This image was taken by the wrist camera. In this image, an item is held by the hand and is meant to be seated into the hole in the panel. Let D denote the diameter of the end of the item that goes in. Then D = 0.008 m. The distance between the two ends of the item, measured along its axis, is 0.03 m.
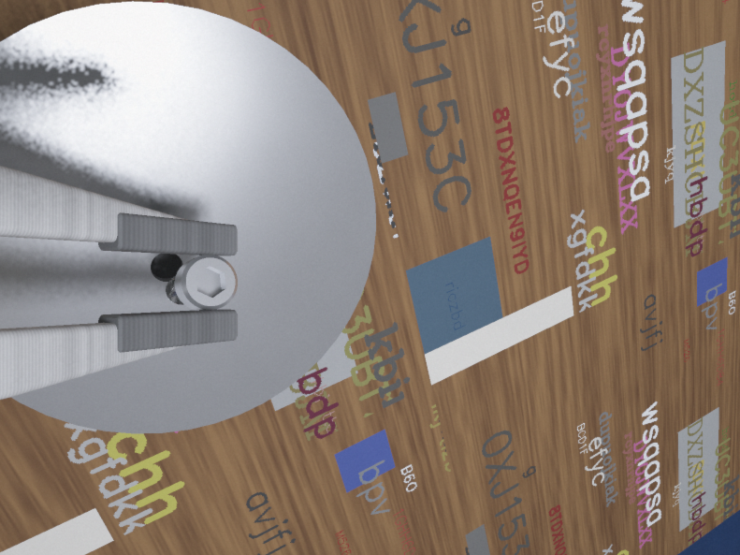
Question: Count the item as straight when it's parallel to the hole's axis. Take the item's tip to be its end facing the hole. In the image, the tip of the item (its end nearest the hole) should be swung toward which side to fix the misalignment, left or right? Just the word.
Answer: right

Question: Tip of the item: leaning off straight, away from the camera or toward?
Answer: Away

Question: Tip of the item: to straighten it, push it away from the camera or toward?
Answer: Toward

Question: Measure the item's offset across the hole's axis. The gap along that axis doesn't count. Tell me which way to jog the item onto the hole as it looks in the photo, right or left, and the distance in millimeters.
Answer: Left, 1 millimeter
